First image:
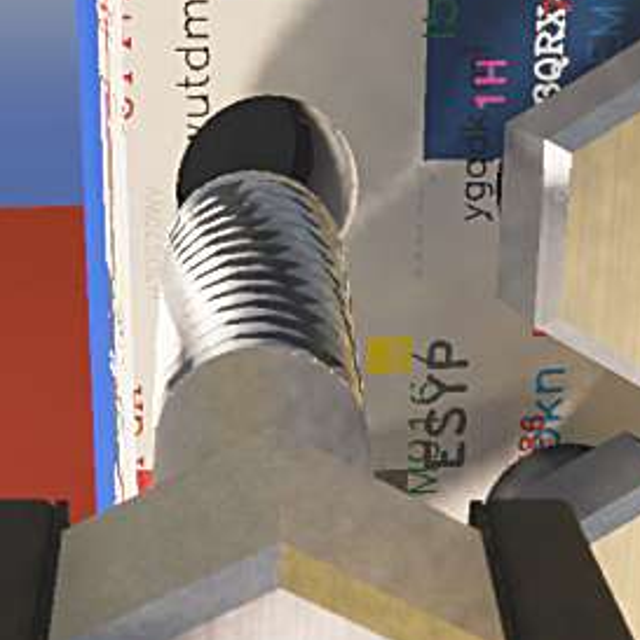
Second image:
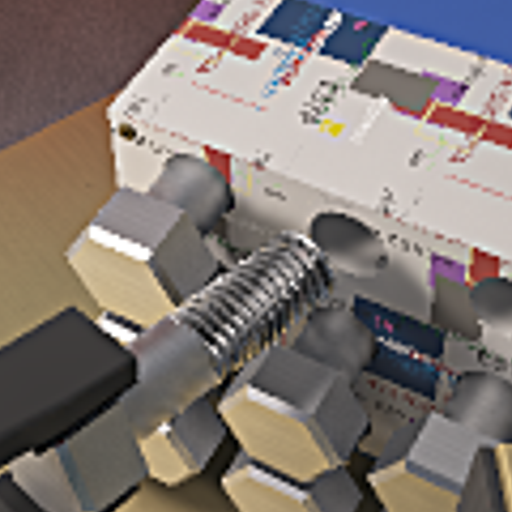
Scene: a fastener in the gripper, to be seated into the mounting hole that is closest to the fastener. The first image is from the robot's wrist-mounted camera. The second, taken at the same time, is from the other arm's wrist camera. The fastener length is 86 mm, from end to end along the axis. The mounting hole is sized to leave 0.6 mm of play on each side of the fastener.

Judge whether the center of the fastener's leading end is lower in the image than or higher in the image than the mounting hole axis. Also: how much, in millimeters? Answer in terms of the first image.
lower, 4.9 mm
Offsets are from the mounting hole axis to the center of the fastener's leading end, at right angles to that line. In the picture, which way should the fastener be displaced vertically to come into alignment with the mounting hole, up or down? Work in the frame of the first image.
Up
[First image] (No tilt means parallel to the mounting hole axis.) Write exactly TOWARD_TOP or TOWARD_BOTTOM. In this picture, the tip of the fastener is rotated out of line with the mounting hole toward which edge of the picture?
TOWARD_TOP
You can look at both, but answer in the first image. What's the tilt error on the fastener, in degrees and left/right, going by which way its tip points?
6° right
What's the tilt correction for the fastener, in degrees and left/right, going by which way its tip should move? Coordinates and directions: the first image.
6° left
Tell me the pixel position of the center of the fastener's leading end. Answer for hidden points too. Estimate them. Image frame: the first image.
(252, 253)
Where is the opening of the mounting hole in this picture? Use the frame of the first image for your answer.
(267, 190)
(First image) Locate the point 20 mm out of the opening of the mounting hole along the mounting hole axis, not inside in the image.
(292, 217)
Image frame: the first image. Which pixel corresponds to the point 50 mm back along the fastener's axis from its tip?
(263, 495)
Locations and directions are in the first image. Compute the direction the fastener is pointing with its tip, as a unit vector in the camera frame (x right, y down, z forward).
[0.00, -0.61, 0.79]
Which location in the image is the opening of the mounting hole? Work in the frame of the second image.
(347, 244)
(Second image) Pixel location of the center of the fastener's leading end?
(305, 264)
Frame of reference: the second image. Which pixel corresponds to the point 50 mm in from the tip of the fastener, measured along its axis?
(157, 375)
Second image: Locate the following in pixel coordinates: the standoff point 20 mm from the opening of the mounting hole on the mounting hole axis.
(310, 300)
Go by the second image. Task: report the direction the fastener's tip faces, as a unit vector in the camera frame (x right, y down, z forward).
[0.74, -0.48, 0.47]
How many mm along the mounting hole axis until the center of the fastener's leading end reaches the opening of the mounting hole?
13.2 mm
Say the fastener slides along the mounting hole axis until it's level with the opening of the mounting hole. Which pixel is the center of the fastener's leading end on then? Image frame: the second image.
(330, 228)
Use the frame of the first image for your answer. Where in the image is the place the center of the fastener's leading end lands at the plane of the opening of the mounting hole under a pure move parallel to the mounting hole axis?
(238, 233)
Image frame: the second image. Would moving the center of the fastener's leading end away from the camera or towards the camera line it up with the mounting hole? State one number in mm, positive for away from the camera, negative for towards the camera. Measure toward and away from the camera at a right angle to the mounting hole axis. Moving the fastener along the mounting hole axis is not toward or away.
+1.6
